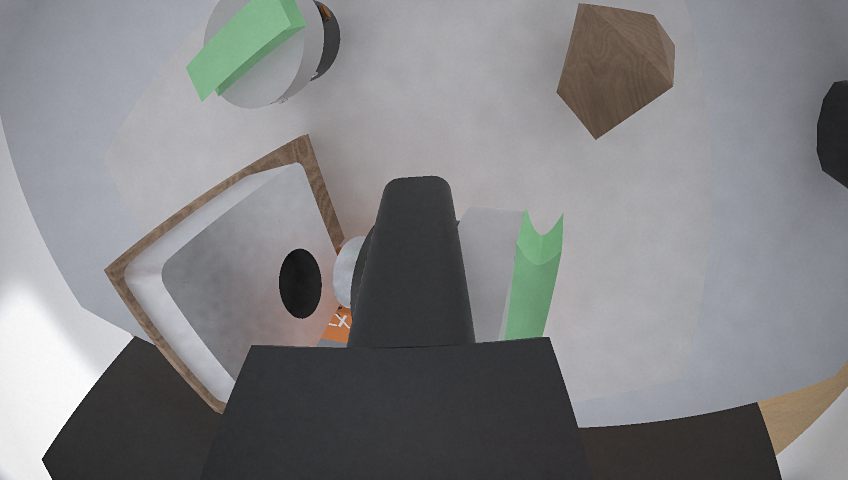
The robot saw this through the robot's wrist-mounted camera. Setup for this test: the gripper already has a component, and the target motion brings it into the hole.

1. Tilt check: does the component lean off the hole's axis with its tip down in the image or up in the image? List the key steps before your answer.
Tip at (353, 271)
50 mm back along its center line: (487, 299)
If it were straight, that would be at (490, 264)
The difference has a component of 35.0 px down in the image
At about 3.12 px/mm, that's 35.0 / 3.12 = 11.2 mm
Its back end leans asin(11.2 / 50) = 13° that way, so its tip points up in the image
Answer: Up
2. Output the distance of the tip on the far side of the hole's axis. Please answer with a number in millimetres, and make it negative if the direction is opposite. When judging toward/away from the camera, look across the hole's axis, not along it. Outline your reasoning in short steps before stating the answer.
Tip at (353, 271), hole at (302, 283)
Gap along the axis ≈ 26.5 mm
Pushed straight in, it lands at (297, 273)
Its miss has a component of 4.3 px toward the camera
Scale that way ≈ 1.49 px/mm
Offset = 4.3 / 1.49 = 2.9 mm
Answer: -2.9
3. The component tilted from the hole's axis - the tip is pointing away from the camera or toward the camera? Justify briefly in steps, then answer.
If it were straight, the component would be seen about 61° from end-on
It's seen about 59° from end-on
Its back end leans 61 - 59 = 2° toward the camera, so its tip points away from the camera
Answer: Away
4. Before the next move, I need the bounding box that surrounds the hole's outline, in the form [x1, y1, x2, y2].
[278, 248, 321, 318]
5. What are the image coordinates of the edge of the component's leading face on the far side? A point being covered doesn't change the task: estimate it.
(369, 271)
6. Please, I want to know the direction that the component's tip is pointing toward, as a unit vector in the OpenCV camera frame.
[-0.93, -0.15, 0.35]
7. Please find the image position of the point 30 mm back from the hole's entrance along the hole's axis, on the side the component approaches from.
(365, 282)
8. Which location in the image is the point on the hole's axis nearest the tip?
(357, 282)
